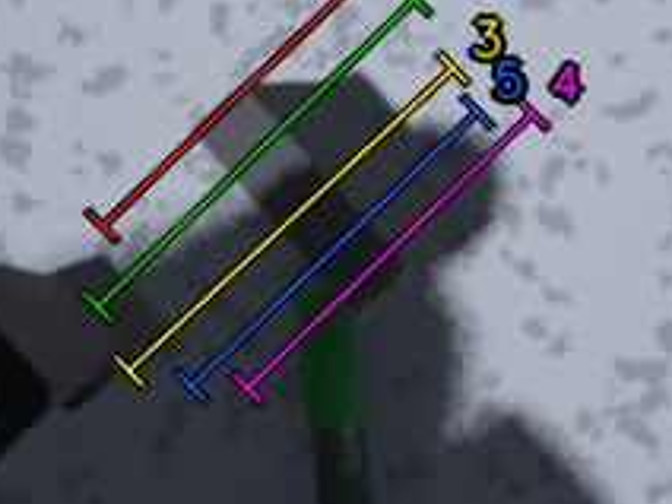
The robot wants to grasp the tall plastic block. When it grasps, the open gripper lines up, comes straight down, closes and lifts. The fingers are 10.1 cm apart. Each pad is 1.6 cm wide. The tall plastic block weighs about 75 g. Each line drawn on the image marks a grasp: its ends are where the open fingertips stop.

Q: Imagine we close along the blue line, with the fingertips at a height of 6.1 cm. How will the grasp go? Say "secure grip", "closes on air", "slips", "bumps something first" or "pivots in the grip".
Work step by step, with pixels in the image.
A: Open fingertips: (191, 386) and (477, 112)
Way in: clear.
The fingers overlap it by 2.5 cm from their tips.
Width at the pads: 1.8 cm
Once gripped, the pads press on it head-on.
Weight: about 75 g
Center of mass: (346, 180), 1.2 cm horizontally from the middle of where it's gripped
The pads can hold that.
Answer: secure grip
